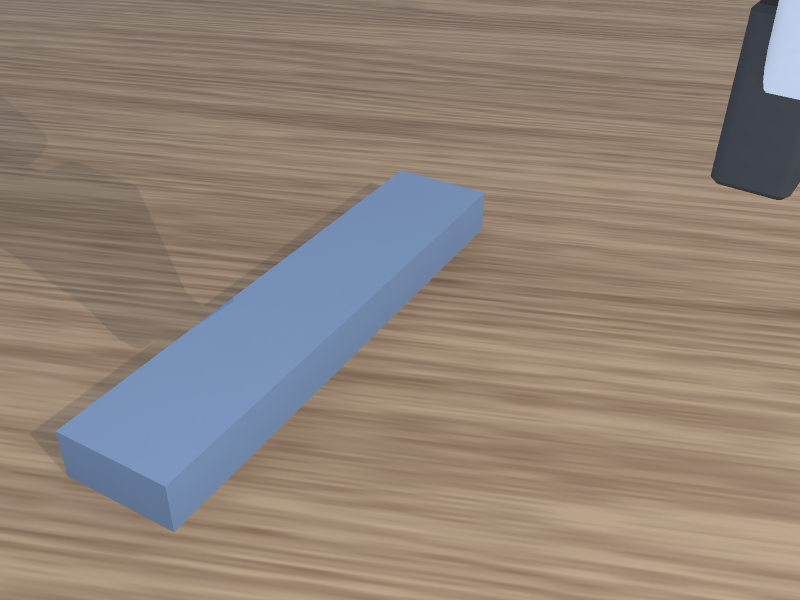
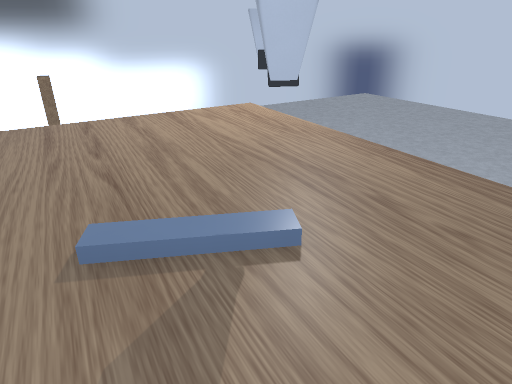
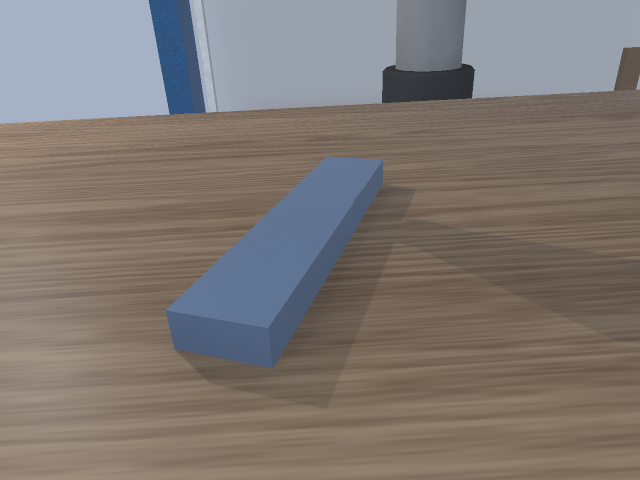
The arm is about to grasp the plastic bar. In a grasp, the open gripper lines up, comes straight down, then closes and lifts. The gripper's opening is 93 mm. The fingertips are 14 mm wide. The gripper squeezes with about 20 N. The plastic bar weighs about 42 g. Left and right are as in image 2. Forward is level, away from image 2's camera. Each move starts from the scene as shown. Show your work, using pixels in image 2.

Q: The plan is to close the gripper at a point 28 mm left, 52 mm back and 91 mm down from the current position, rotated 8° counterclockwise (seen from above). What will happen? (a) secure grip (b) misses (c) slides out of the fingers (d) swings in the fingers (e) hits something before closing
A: Open fingertips: [227, 201] and [247, 273]
Their height above the table: 6 mm
Way in: clear.
The fingers overlap it by 6 mm from their tips.
Width at the pads: 28 mm
Once gripped, the pads press on it head-on.
Weight: about 42 g
Center of mass: [193, 234], 27 mm horizontally from the middle of where it's gripped
The pads can hold that.
Answer: a

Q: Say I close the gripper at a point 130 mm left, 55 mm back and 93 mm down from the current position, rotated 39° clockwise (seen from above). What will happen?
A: Open fingertips: [0, 273] and [137, 211]
Their height above the table: 4 mm
Way in: clear.
The fingers overlap it by 8 mm from their tips.
They only catch its edge, so the first finger pushes it aside.
Answer: A finger catches its edge, and pushes it aside.

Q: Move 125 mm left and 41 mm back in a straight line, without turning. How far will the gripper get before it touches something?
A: Path of the gripper's tip: [274, 75] to [63, 88]
Height above the table: 97 mm to 97 mm
Nothing is in the way.
Answer: All the way
